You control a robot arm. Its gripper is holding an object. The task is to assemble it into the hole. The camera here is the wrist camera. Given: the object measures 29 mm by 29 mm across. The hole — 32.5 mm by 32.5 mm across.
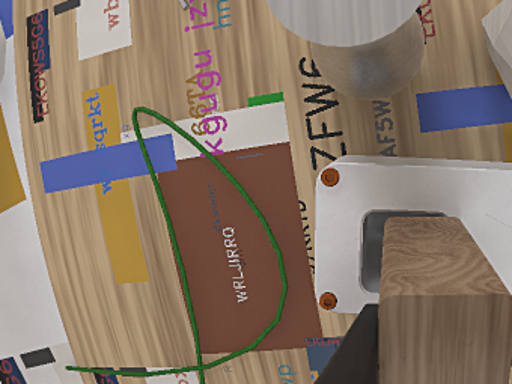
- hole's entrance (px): (404, 255)
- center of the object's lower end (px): (423, 254)
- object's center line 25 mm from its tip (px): (427, 275)
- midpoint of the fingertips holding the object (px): (434, 308)
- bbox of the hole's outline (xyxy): [360, 211, 450, 296]
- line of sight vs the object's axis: 16°
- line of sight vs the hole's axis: 16°
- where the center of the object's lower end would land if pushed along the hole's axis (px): (422, 253)
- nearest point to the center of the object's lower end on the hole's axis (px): (405, 256)

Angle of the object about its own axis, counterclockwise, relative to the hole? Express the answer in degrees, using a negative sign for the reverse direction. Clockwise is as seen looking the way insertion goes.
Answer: 3

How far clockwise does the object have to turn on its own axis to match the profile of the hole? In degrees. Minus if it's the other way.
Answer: 3

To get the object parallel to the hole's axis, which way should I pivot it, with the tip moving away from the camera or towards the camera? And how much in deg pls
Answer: 0°

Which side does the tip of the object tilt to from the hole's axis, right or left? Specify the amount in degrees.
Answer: 0°
